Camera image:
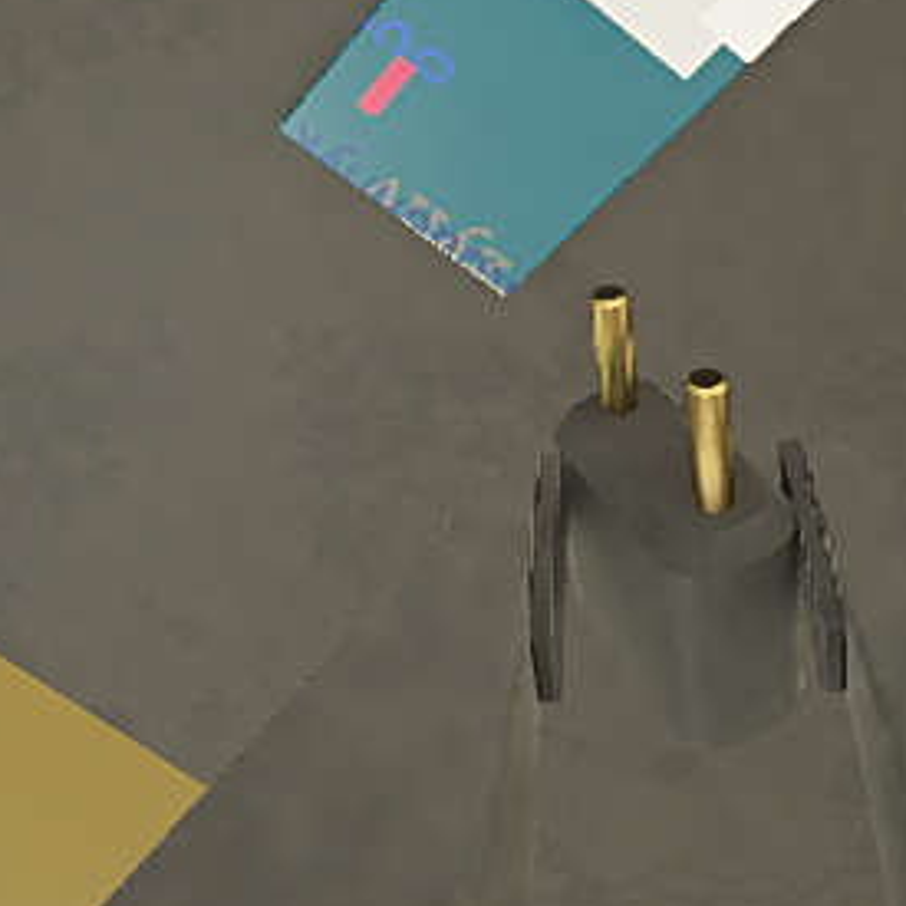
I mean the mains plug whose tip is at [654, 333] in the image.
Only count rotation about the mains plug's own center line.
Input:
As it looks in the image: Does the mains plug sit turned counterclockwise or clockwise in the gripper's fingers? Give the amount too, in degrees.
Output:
29.5 deg counterclockwise

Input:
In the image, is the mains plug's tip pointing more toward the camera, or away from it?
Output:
toward
